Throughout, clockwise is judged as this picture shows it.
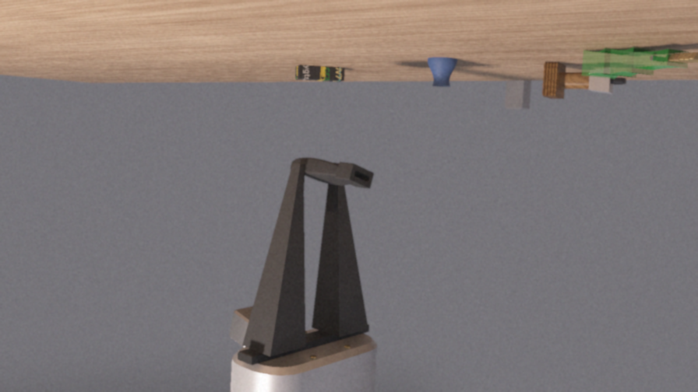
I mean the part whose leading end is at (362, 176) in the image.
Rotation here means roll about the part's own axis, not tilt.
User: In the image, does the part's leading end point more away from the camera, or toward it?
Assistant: Toward
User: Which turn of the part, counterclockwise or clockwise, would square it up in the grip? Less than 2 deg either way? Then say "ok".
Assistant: Counterclockwise
